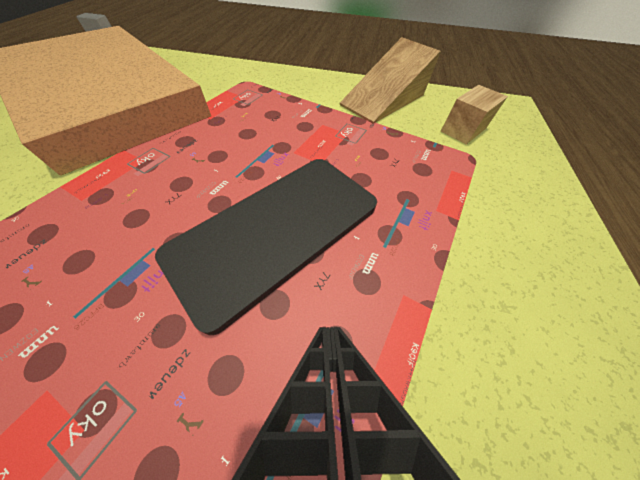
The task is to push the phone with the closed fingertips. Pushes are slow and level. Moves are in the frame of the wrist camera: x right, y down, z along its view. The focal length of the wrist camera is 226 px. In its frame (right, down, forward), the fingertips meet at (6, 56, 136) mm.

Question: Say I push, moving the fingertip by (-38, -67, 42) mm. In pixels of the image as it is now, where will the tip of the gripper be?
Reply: (279, 225)

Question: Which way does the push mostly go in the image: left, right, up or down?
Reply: up

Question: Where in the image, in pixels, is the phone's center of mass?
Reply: (277, 227)

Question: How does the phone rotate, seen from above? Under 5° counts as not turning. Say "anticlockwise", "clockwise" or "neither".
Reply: neither

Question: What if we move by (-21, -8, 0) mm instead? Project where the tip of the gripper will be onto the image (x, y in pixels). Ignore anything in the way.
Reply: (294, 319)
